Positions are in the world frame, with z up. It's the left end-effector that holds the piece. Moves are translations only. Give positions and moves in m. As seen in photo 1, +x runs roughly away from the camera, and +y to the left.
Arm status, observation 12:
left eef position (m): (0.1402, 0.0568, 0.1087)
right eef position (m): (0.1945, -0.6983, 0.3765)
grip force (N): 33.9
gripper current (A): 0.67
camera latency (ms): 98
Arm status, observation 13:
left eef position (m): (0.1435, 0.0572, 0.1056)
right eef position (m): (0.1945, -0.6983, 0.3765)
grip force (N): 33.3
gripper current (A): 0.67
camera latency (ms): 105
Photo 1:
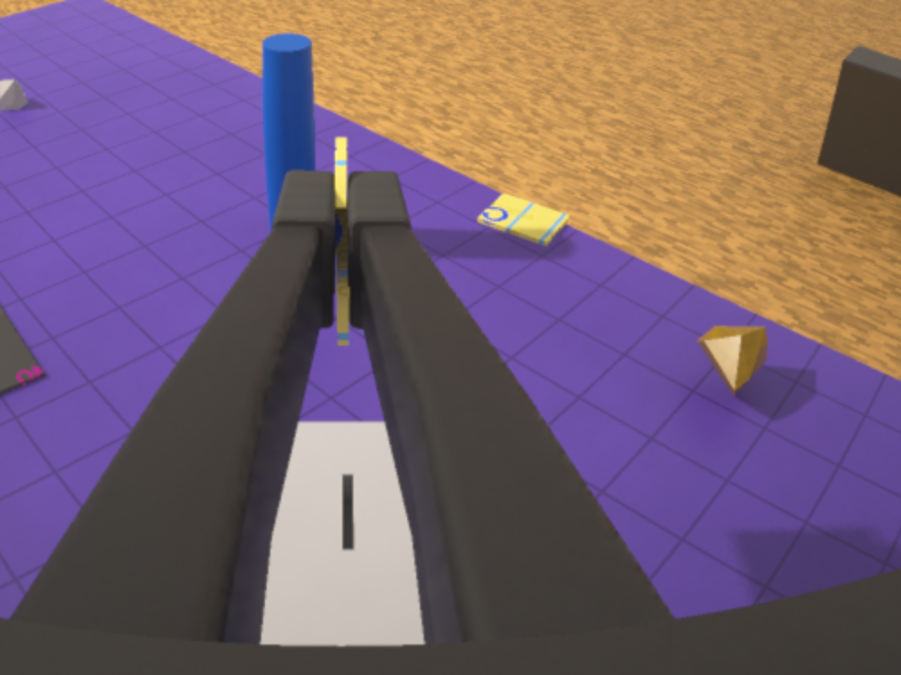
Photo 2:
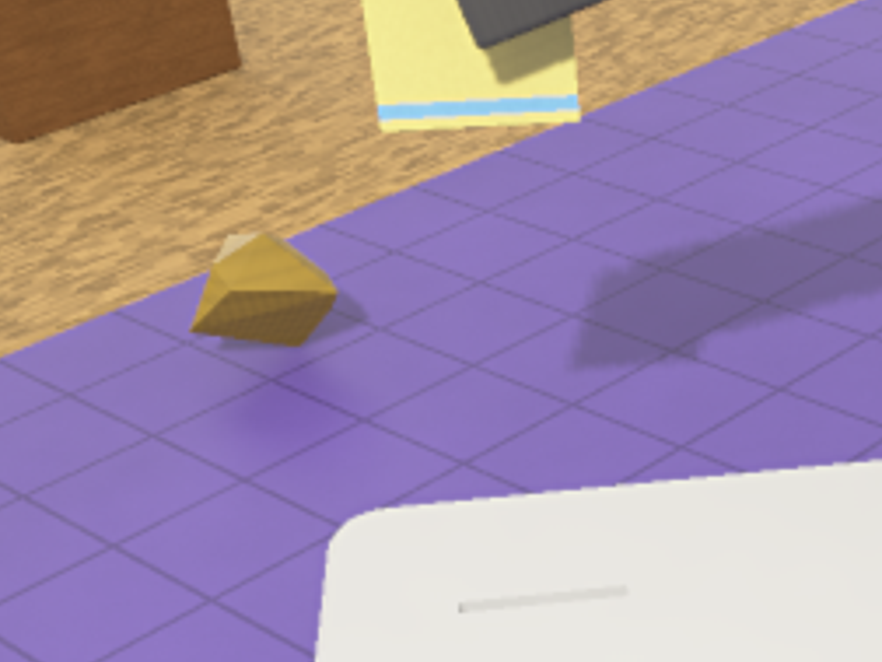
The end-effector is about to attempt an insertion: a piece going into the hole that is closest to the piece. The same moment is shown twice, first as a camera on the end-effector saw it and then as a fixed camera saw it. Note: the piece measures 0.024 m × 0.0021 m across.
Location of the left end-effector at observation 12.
(0.1402, 0.0568, 0.1087)
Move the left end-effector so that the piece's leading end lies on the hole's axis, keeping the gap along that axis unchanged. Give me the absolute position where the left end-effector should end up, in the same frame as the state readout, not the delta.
(0.1440, 0.0563, 0.1056)
